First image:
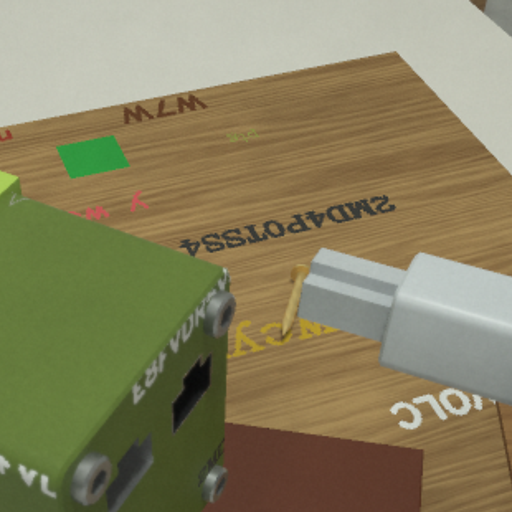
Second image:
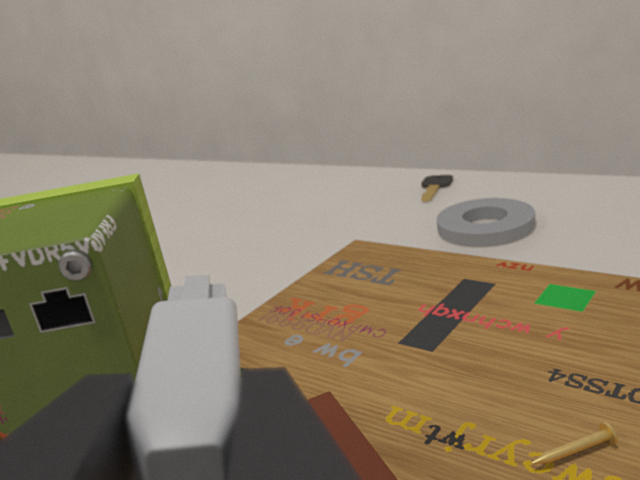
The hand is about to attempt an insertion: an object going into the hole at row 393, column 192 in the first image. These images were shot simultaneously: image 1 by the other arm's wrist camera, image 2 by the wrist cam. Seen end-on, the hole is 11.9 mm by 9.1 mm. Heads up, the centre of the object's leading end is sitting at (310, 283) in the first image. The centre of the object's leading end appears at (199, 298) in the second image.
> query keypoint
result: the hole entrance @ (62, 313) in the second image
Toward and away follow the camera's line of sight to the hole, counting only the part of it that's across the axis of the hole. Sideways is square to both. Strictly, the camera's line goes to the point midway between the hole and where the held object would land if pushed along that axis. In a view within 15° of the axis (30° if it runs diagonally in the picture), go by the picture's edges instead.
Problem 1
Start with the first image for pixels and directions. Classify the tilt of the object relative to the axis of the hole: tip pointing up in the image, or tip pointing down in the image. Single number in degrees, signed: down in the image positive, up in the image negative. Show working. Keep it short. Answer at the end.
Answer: Tip at (310, 283)
30 mm back along its center line: (487, 334)
If it were straight, that would be at (483, 343)
The difference has a component of 11.1 px up in the image
At about 6.48 px/mm, that's 11.1 / 6.48 = 1.7 mm
Its rear end leans asin(1.7 / 30) = 3° that way, so its tip points down in the image
Answer: 3
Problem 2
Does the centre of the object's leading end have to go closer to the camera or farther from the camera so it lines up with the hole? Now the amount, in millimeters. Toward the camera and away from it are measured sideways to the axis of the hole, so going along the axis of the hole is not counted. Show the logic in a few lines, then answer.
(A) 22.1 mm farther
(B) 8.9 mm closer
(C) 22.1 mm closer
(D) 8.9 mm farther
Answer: The first image: tip at (310, 283), hole at (192, 393)
The second image: tip at (199, 298), hole at (62, 313)
Let g be the gap along the axis, d the offset away from the first image's camera, and s the offset downward in the first image
s ≈ -22.7 mm
In the first image it looks 11.6 mm out along the axis: 0.94 g + 0.33 d + 0.03 s = 11.6
In the second image it looks 22.1 mm across the axis (right is positive): 1.0 d = 22.1
Solving: g = 5.3 mm, d = 22.1 mm
Answer: C
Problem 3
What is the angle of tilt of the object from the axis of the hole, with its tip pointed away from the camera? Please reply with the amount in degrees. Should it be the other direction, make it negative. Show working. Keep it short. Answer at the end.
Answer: If it were straight, the object would be seen about 75° from end-on
It's seen about 78° from end-on
Its rear end leans 78 - 75 = 3° farther from the camera, so its tip points closer to the camera
Answer: -3
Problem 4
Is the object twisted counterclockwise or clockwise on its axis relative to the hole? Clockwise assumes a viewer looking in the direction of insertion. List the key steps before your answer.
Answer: Across its tip, its midline runs from (306, 305) to (314, 259)
Matched to the hole, that would run from (308, 303) to (313, 262)
So it's rolled about 9° clockwise
Answer: clockwise
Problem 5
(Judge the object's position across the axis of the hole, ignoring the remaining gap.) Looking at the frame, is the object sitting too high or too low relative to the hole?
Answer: Too high
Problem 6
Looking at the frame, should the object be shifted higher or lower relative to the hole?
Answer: Lower
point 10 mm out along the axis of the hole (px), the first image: (251, 417)
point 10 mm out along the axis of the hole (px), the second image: (47, 335)
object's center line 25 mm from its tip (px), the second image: (194, 359)
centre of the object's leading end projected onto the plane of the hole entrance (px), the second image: (201, 287)
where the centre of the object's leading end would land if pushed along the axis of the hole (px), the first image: (282, 273)
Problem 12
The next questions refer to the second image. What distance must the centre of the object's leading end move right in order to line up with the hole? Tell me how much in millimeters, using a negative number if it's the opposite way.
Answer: -25.3
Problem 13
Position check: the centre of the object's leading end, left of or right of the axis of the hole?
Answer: right
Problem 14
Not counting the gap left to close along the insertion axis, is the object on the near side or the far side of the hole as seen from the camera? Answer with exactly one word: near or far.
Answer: near
